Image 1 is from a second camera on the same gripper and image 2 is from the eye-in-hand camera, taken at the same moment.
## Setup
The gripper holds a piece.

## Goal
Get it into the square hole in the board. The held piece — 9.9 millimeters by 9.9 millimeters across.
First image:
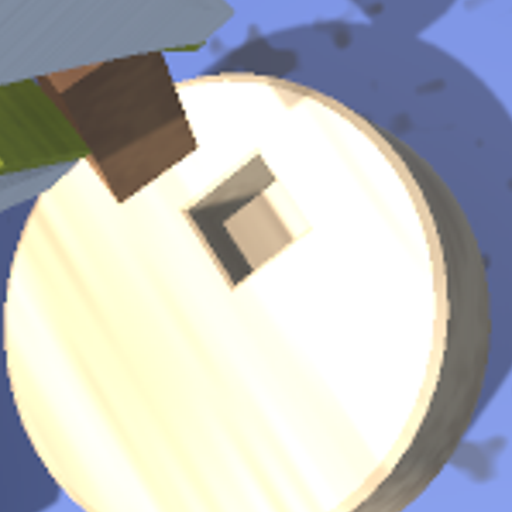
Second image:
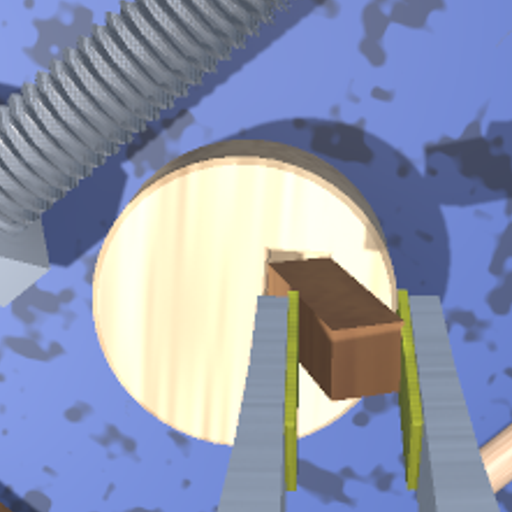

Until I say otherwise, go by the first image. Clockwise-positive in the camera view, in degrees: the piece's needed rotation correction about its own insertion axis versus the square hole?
5°
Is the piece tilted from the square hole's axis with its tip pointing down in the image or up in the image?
Down
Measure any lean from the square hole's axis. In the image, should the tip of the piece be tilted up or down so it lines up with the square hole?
up
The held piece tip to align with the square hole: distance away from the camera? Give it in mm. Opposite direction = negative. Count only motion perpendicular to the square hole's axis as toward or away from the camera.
-4.8
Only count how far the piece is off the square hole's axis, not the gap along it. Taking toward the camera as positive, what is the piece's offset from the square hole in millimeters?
-4.8 mm
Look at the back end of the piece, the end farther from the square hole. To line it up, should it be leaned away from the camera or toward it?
Away
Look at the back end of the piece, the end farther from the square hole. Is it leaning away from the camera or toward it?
Toward it
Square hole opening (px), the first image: (245, 218)
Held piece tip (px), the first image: (132, 140)
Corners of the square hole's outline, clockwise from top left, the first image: (185, 209), (257, 152), (307, 227), (233, 285)
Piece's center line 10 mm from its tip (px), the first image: (114, 102)
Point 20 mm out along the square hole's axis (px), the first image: (168, 189)
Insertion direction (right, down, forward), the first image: [0.39, 0.22, 0.89]
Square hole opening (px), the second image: (297, 282)
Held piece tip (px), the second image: (298, 290)
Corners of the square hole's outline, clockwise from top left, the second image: (268, 250), (330, 255), (325, 314), (264, 309)
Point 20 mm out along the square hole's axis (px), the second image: (295, 321)
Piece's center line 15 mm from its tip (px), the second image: (332, 325)
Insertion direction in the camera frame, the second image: [0.00, -0.15, 0.99]
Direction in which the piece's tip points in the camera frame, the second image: [-0.32, -0.17, 0.93]
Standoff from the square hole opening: 22.2 mm
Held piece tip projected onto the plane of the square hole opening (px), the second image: (300, 250)
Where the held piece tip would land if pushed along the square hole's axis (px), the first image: (219, 176)
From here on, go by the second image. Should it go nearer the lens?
No
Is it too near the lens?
Yes
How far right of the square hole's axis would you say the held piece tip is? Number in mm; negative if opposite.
0.3
